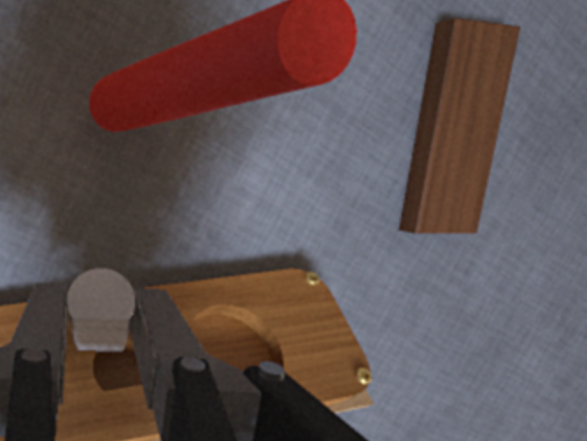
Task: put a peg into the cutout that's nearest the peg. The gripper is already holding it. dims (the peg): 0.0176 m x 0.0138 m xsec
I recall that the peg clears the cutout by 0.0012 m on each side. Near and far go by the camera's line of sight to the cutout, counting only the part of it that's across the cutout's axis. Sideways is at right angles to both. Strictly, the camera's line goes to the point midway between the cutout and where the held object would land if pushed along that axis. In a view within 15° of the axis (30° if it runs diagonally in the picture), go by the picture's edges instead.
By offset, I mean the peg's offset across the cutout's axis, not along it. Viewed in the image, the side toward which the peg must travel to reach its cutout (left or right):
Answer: Right
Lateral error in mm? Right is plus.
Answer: -11.1 mm
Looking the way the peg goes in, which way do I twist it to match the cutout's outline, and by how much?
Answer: Counterclockwise, 13°
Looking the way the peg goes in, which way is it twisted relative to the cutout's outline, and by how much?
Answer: Clockwise, 13°
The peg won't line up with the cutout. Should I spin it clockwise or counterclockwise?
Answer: Spin it 13° counterclockwise.
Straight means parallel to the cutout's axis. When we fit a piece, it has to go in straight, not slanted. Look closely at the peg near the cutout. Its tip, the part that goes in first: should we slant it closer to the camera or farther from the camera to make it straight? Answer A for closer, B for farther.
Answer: A
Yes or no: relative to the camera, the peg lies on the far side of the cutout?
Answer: Yes
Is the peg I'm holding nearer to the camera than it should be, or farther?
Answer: It's farther than it should be.
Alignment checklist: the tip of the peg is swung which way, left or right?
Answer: right
